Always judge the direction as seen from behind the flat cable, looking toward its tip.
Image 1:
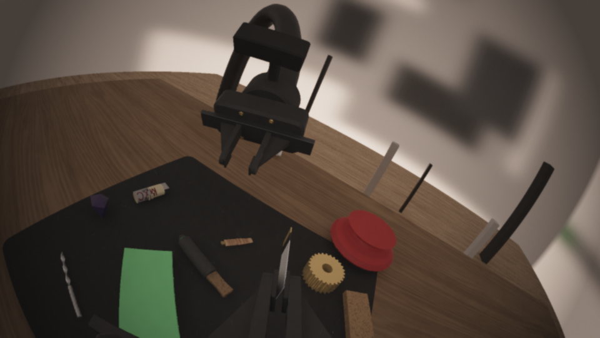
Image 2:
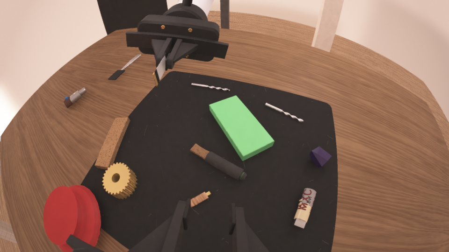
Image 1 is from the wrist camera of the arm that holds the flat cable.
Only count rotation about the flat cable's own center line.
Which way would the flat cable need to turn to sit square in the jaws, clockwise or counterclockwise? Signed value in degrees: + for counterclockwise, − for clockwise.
+15
